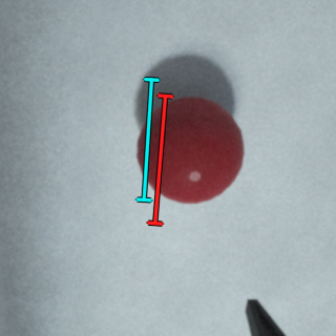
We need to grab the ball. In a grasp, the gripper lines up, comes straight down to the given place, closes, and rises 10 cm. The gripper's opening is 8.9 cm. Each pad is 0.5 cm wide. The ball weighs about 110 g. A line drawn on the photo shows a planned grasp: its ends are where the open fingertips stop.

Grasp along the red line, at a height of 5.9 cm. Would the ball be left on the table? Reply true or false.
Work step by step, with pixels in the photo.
Open fingertips: (155, 223) and (165, 96)
Way in: clear.
The fingers overlap it by 0.7 cm from their tips.
They meet a corner or a slope.
That's too steep for friction to hold.
Answer: true
